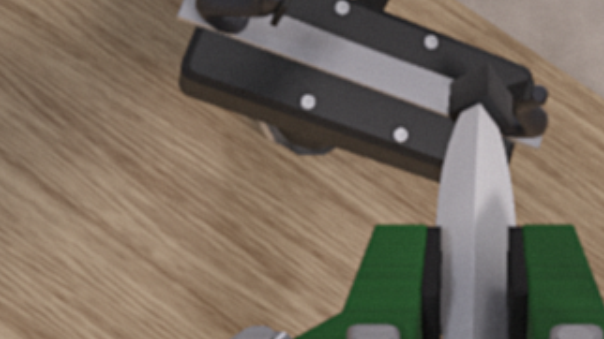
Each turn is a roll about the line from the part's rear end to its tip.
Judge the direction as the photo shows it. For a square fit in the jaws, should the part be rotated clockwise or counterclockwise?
Clockwise
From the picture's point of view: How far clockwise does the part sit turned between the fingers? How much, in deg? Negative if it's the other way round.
-32
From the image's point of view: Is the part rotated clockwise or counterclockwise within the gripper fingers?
Counterclockwise
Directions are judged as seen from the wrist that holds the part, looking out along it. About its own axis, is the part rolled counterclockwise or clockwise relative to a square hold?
Counterclockwise
